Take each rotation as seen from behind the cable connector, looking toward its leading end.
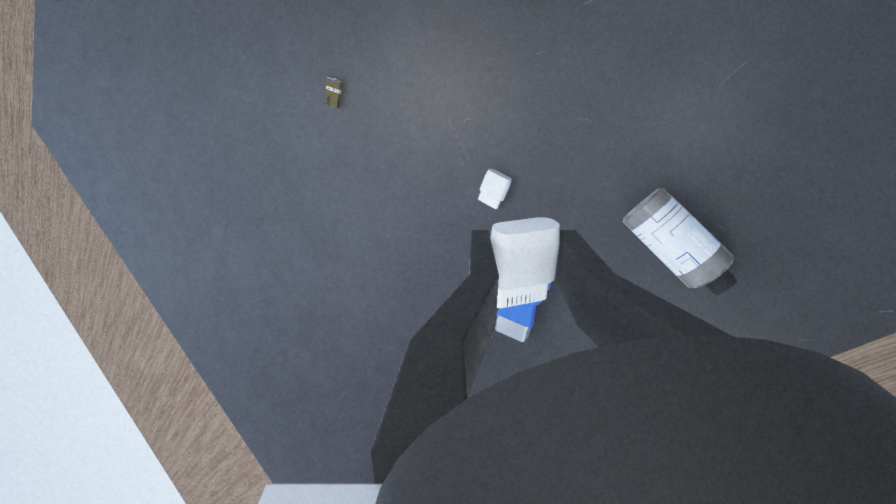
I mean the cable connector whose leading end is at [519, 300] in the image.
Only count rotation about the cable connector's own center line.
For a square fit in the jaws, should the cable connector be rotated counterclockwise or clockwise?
clockwise

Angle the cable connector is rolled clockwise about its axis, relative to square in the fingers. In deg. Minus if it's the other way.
-17
